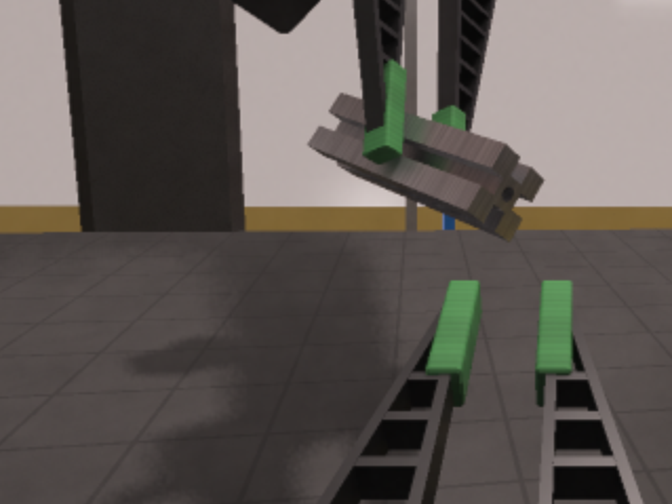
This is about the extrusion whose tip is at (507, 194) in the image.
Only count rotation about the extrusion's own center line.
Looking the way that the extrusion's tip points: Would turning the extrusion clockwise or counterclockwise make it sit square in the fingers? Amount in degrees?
5 degrees clockwise
